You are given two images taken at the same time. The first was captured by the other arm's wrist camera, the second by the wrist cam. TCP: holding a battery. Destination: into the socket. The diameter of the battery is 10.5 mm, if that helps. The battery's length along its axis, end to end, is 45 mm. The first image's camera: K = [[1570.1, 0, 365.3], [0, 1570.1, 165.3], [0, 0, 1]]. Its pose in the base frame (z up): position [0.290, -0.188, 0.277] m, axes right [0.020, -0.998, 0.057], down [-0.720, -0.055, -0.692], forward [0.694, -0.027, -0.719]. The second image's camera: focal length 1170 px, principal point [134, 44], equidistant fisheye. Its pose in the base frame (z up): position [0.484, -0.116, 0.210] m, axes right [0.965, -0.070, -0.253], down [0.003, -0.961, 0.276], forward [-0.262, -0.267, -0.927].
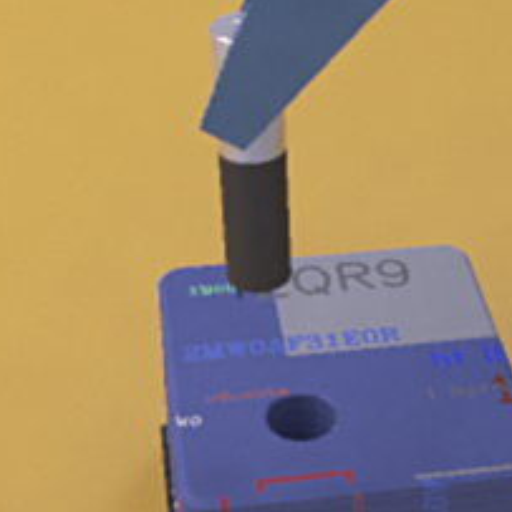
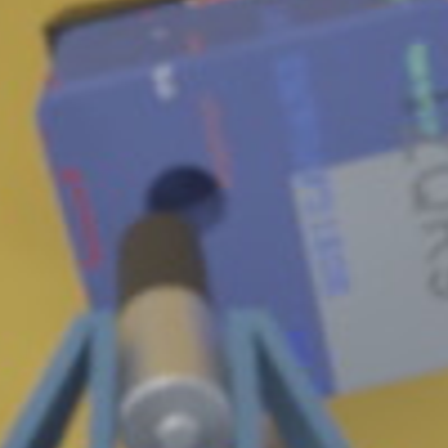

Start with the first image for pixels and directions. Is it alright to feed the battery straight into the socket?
No. Shift the battery 7 mm to the right and 3 mm further from the camera. Then guide it straight in.
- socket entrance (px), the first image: [301, 415]
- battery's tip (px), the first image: [259, 276]
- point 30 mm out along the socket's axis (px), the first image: [300, 274]
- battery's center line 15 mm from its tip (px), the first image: [254, 195]
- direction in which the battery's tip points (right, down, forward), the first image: [0.01, 0.86, 0.50]
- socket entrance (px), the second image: [185, 204]
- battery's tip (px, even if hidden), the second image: [159, 250]
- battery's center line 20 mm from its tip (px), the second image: [166, 318]
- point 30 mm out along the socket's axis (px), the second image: [191, 289]
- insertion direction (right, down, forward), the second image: [0.02, -0.23, 0.97]
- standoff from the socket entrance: 32 mm
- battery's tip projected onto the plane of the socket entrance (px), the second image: [158, 166]
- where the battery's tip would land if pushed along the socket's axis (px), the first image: [263, 429]
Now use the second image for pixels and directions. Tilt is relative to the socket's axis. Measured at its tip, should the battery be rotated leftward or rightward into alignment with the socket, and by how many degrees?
Rightward, 2°
